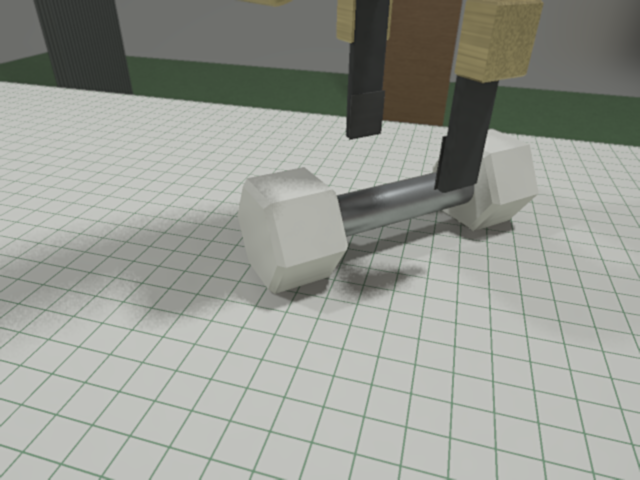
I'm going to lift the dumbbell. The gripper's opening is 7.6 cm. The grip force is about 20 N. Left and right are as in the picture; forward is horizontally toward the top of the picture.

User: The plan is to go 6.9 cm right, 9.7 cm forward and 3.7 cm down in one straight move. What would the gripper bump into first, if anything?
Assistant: The dumbbell
